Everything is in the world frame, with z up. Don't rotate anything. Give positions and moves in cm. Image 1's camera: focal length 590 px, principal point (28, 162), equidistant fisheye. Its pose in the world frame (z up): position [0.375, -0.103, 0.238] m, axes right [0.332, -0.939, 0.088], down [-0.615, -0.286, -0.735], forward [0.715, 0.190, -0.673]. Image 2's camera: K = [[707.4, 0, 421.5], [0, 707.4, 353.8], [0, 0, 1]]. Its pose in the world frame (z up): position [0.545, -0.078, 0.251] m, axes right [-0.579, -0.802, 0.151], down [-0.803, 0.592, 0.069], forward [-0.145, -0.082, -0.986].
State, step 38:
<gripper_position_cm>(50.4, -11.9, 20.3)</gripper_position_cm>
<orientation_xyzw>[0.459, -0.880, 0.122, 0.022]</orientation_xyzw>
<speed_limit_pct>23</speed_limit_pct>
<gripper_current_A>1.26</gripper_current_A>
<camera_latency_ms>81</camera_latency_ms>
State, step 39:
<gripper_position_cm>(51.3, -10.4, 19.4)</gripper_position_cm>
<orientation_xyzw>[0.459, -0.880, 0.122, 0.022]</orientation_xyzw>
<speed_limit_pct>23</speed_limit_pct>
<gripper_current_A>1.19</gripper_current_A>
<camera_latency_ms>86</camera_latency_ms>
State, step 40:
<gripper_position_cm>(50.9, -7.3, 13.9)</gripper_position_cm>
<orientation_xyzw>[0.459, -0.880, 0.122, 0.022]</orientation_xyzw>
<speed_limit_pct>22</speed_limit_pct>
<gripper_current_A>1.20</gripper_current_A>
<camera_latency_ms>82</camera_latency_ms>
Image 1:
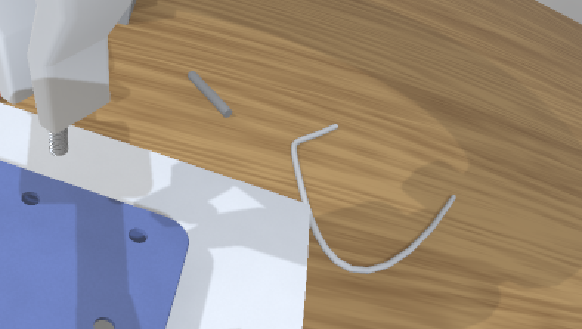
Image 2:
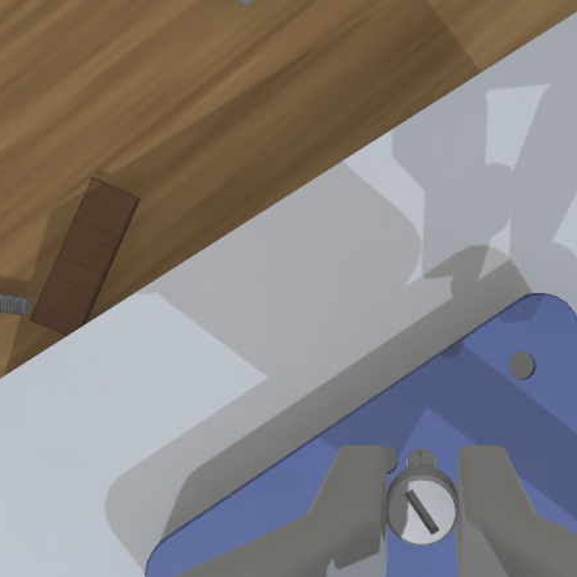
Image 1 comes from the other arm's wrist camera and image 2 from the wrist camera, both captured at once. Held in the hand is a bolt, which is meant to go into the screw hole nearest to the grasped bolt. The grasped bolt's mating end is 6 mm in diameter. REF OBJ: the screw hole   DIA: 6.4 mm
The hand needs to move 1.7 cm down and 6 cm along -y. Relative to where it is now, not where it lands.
(0.0, -6.0, -1.7)
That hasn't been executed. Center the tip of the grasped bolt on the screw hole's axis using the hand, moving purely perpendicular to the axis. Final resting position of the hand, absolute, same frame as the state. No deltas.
(50.8, -6.6, 13.9)
